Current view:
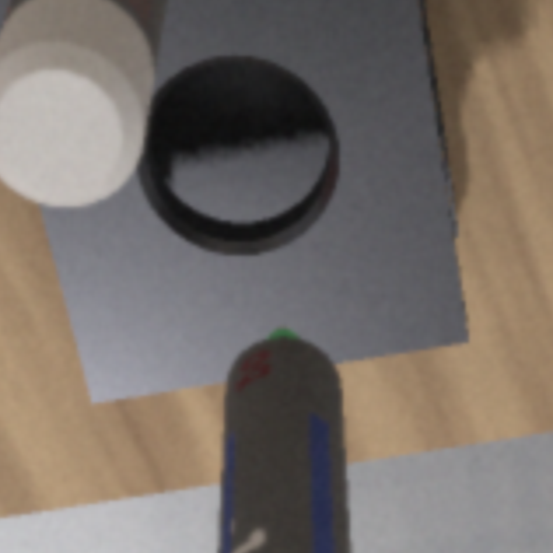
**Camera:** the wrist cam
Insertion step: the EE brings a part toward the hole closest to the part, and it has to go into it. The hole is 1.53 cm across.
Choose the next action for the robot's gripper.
Tilt the part's rear end 4° away from the viewer, pivoting on its leading end. Move the part 4.4 mm to the left and 2.5 mm toward the viewer. Then guide it straight in.
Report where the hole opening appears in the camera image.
[237, 158]
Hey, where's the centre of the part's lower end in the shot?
[283, 329]
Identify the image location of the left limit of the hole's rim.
[145, 150]
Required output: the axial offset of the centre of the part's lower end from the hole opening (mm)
25.9 mm
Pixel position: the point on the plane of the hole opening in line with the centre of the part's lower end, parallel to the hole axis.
[289, 191]
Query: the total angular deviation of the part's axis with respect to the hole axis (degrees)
4°
